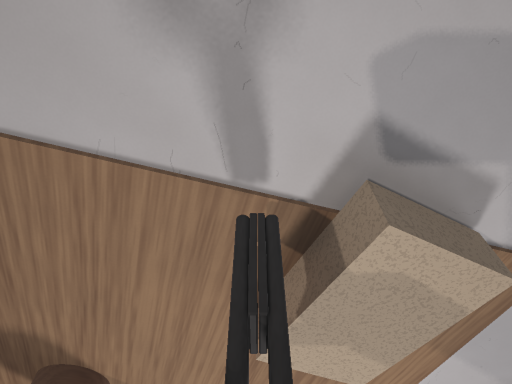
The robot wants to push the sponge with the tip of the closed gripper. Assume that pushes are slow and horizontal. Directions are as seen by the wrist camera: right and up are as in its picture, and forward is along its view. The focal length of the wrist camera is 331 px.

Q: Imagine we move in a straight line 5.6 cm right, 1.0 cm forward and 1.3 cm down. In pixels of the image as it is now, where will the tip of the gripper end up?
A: (399, 263)

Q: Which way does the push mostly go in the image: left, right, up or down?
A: right

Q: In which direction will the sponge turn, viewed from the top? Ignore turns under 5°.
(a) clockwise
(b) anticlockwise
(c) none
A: a

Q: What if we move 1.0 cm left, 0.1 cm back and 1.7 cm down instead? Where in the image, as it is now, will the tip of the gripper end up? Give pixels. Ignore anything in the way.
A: (230, 281)

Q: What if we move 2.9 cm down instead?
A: (257, 312)

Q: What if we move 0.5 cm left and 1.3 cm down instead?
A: (243, 267)
